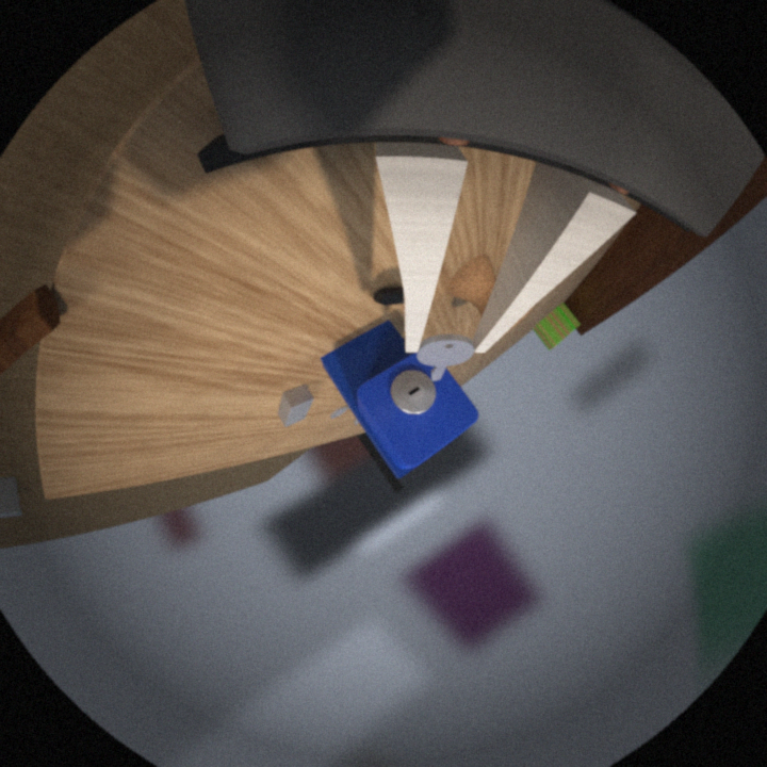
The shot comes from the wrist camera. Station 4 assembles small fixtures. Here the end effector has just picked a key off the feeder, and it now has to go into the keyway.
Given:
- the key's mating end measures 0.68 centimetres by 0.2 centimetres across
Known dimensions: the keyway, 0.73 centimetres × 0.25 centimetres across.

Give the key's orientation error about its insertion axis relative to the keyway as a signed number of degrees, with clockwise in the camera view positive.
33.7°
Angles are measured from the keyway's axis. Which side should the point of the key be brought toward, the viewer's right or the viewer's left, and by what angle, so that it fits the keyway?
The viewer's left, 4.7°
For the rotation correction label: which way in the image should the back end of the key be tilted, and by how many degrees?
Right, 4.7°
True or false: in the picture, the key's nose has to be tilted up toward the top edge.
True
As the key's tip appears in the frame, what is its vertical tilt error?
Tip tilted down
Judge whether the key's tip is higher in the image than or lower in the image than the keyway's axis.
higher
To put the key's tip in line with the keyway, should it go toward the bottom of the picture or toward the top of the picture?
down
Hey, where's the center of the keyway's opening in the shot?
(414,391)
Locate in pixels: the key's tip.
(433,379)
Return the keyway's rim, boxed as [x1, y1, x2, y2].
[408, 386, 420, 396]
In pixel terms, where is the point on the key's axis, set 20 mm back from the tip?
(439,364)
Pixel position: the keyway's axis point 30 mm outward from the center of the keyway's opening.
(424,373)
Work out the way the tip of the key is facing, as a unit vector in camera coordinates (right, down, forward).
[0.01, 0.36, 0.93]
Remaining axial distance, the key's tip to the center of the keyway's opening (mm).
9 mm
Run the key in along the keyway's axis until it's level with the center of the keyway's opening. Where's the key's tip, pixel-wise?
(430,384)
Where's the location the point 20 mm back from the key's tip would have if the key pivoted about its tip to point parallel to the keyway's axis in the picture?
(443,366)
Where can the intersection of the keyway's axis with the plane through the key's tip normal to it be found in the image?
(416,386)
